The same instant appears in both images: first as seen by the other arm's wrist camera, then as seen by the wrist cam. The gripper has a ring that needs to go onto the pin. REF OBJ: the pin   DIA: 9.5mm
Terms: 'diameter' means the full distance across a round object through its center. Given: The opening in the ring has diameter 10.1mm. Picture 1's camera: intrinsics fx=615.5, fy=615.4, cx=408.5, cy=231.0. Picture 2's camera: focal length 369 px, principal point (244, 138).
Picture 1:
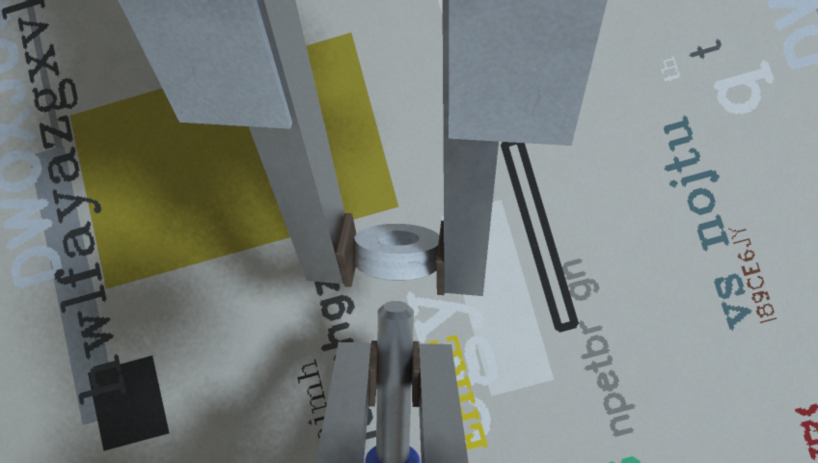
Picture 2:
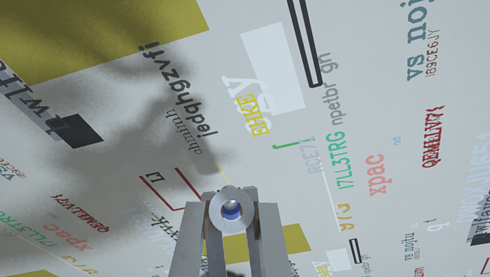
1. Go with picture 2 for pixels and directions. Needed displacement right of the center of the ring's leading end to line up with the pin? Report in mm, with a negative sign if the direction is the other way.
-1.5
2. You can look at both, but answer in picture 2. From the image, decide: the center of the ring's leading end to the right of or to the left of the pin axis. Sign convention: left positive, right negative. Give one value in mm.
-1.5
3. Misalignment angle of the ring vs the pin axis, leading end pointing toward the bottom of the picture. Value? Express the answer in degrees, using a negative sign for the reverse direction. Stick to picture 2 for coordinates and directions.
0
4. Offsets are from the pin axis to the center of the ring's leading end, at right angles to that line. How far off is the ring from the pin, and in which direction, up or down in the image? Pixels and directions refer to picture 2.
9.8 mm down
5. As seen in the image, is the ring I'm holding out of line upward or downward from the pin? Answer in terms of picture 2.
downward
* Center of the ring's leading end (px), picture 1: (397, 263)
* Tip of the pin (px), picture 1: (395, 306)
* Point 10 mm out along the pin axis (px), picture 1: (396, 271)
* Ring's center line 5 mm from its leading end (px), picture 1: (397, 243)
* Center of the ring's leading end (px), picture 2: (231, 211)
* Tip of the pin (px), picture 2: (229, 193)
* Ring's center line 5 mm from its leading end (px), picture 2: (231, 210)
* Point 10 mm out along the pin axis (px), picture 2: (229, 191)
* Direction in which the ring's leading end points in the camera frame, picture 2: [-0.02, 0.26, 0.97]
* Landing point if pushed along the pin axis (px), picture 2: (232, 213)
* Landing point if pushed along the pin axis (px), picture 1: (396, 324)
